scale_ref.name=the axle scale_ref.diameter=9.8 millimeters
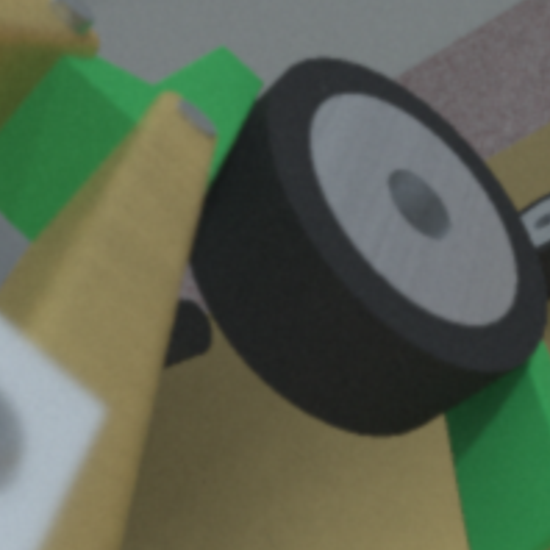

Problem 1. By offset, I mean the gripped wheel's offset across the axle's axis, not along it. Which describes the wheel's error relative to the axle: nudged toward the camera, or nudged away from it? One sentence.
It's nudged toward the camera.

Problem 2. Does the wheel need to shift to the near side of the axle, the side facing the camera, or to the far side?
far

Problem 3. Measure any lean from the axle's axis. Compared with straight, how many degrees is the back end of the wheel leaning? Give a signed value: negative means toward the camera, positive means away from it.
-5°

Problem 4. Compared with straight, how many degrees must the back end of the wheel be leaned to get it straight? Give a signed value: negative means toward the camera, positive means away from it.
+5°

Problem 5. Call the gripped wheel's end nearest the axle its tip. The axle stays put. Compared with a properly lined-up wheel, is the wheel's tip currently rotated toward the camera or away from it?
The tip is rotated 5° away from the camera.

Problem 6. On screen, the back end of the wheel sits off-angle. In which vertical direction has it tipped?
Up

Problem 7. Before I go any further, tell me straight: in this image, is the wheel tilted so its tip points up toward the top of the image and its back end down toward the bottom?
No

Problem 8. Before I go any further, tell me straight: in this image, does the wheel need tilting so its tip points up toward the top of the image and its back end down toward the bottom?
Yes

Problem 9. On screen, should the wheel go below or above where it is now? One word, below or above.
above

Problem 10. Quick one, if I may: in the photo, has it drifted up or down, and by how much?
Down, 1 mm

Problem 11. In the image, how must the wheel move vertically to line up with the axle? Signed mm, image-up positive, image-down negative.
+1 mm
